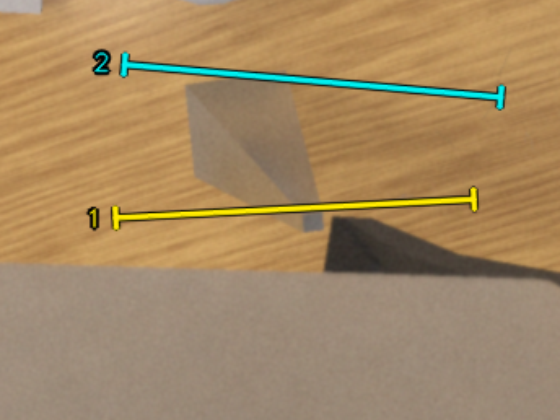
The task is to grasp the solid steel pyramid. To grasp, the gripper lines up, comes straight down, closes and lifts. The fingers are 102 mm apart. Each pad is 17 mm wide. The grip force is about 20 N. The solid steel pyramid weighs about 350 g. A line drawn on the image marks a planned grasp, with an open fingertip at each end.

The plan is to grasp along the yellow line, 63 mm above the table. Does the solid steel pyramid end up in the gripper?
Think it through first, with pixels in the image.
Open fingertips: (115, 217) and (473, 199)
Way in: clear.
The fingers overlap it by 19 mm from their tips.
Width at the pads: 12 mm
Once gripped, the pads press on it about 10° from head-on.
Weight: about 350 g
Center of mass: (254, 145), 1 mm horizontally from the middle of where it's gripped
The pads can hold that.
Answer: Yes.
